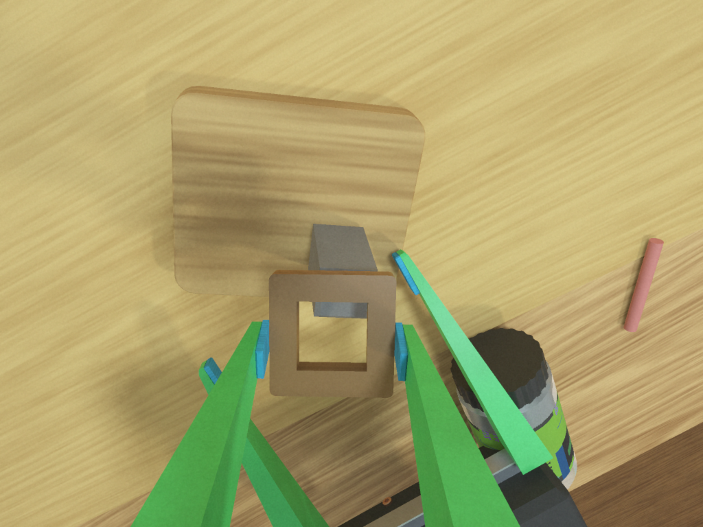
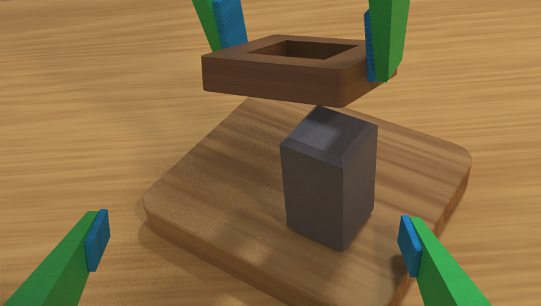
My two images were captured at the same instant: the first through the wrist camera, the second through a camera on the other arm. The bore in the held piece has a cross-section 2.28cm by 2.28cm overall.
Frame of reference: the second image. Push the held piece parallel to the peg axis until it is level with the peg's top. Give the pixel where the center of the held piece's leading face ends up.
(306, 128)
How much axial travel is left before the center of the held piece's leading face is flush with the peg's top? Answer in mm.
17 mm
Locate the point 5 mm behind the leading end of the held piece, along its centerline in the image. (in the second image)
(303, 64)
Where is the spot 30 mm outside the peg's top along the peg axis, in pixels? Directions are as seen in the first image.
(357, 348)
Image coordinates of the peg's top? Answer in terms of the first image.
(345, 296)
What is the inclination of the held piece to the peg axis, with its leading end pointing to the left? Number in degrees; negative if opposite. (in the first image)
-4
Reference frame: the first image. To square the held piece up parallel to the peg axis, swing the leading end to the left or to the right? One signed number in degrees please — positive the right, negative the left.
-4
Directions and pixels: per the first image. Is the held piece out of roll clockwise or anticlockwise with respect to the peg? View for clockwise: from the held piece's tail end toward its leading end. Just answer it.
Anticlockwise
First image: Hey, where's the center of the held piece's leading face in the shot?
(332, 329)
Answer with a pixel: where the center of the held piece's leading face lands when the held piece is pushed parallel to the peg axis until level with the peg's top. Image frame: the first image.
(328, 302)
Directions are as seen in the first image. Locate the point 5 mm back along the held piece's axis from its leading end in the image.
(332, 333)
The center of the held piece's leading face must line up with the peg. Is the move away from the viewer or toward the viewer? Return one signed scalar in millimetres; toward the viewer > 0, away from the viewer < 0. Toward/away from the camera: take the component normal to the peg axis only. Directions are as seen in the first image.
1
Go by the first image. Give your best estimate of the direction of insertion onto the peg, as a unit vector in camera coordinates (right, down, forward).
[-0.12, -0.49, 0.86]
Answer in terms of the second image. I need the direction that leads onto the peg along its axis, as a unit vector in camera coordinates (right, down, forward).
[0.08, 0.74, 0.67]
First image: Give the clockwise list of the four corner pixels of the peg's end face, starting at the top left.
(325, 275), (372, 277), (365, 317), (320, 315)
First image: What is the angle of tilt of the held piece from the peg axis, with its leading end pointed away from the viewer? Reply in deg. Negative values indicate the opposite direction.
22
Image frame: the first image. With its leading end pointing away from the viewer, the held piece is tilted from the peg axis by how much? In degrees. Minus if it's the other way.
22
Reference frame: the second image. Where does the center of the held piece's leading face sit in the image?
(303, 82)
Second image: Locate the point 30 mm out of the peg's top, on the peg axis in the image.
(327, 40)
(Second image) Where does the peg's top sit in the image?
(328, 129)
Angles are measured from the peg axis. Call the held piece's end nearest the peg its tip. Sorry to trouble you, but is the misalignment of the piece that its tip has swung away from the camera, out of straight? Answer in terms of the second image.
No
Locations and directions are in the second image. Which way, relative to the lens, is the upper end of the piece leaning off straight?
Away from the lens
